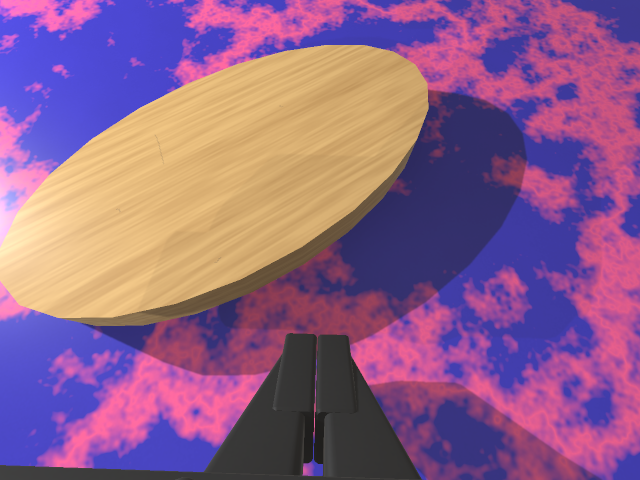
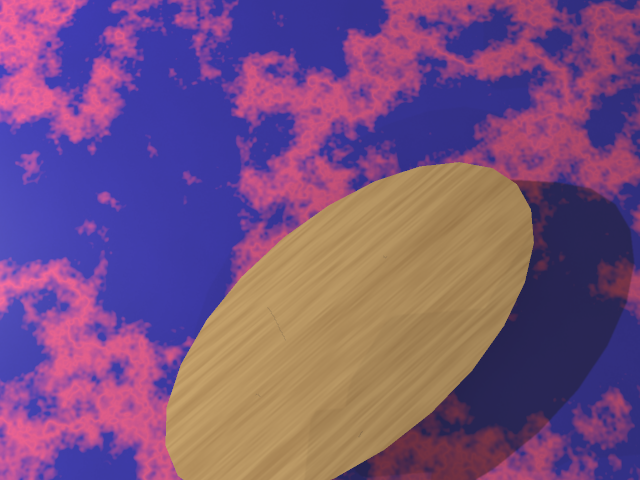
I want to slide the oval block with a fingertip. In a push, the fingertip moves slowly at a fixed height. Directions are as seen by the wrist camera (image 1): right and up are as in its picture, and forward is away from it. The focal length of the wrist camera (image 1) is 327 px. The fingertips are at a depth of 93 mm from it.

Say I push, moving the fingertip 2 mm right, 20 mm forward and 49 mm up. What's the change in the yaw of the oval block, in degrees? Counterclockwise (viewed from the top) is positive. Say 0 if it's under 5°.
19

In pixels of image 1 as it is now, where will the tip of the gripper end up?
(322, 194)

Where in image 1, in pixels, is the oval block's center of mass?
(244, 170)

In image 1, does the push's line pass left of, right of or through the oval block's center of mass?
Right of it
